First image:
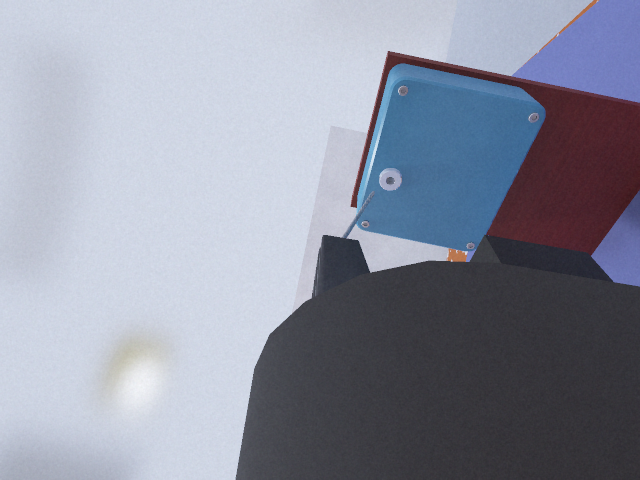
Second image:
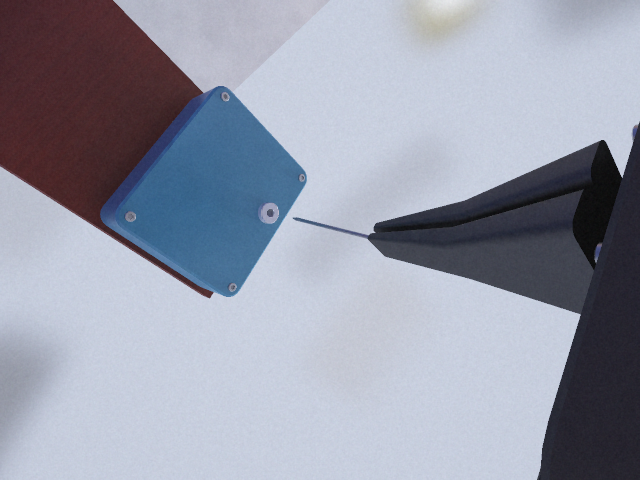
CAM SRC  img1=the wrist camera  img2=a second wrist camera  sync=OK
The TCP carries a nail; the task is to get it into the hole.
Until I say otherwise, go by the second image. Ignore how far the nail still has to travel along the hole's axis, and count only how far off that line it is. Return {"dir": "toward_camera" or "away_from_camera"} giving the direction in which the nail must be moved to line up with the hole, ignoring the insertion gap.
{"dir": "toward_camera"}
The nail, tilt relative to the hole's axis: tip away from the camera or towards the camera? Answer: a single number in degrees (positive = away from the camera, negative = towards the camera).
-12.3
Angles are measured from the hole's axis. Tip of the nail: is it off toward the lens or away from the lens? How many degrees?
Toward the lens, 12.3°
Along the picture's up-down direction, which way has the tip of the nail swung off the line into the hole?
Upward
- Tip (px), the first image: (374, 191)
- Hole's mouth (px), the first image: (390, 181)
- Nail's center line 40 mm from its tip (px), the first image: (347, 232)
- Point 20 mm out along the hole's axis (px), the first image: (392, 201)
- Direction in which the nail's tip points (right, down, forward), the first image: [0.37, -0.49, 0.79]
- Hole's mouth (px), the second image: (270, 212)
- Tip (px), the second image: (292, 217)
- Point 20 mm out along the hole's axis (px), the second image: (294, 213)
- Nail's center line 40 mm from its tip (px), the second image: (359, 234)
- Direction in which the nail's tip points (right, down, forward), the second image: [-0.78, -0.22, 0.59]
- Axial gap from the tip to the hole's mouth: 8.5 mm
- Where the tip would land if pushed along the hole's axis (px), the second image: (282, 217)
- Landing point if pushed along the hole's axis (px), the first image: (374, 182)
